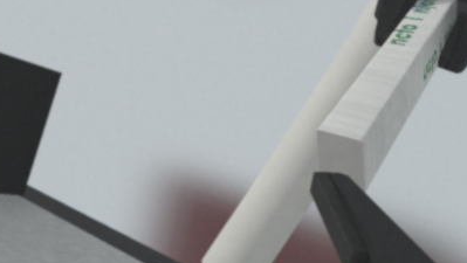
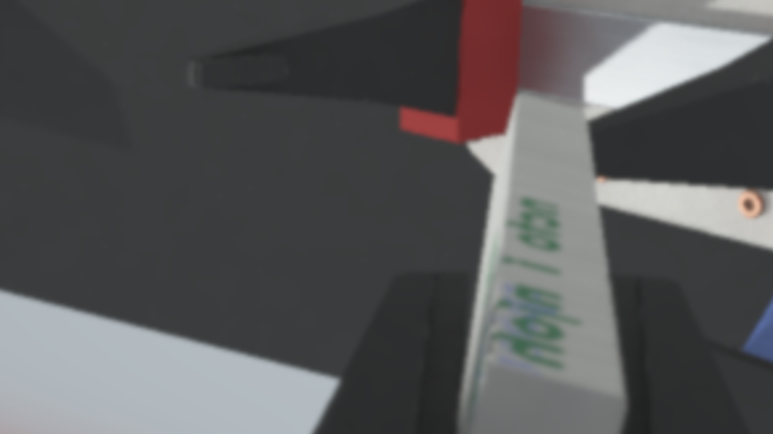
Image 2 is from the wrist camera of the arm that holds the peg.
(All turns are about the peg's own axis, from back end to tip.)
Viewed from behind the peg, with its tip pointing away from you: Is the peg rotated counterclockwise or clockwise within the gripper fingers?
clockwise

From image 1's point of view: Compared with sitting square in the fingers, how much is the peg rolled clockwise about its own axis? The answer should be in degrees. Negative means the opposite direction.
-14

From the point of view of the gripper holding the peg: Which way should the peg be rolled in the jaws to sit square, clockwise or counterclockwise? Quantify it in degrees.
counterclockwise, 14°
